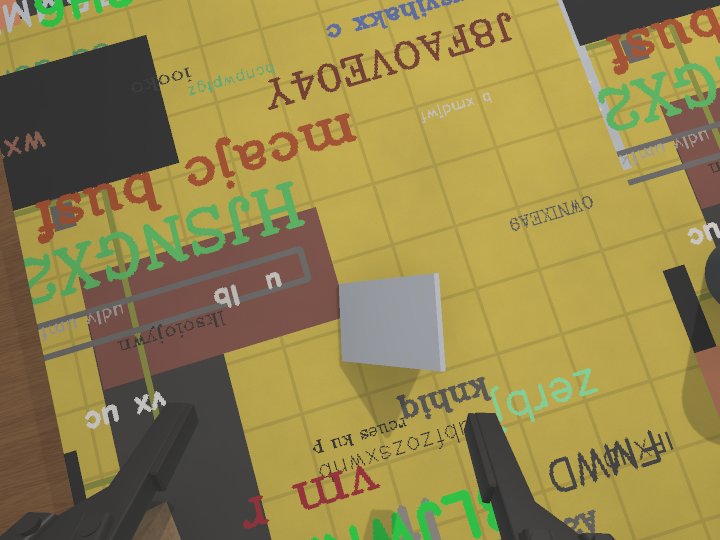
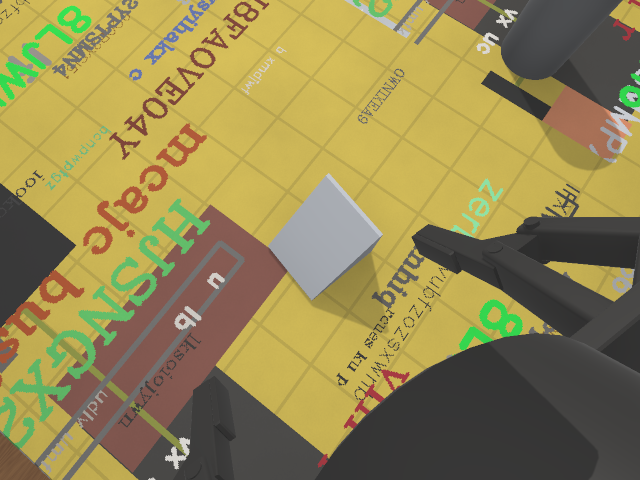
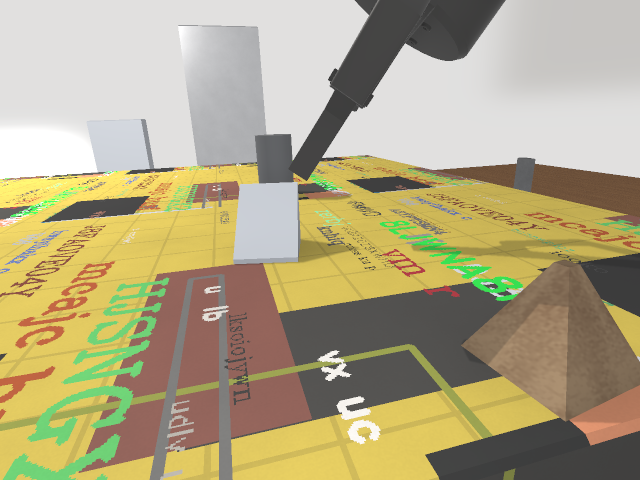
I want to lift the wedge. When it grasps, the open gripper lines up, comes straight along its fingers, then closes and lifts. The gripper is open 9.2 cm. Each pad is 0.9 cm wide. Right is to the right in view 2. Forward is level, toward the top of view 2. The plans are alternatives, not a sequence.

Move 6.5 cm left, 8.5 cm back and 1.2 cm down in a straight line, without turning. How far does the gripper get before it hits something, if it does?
All the way

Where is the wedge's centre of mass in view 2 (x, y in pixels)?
[328, 236]

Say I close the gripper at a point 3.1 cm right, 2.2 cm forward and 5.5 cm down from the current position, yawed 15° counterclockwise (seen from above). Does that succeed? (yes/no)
no
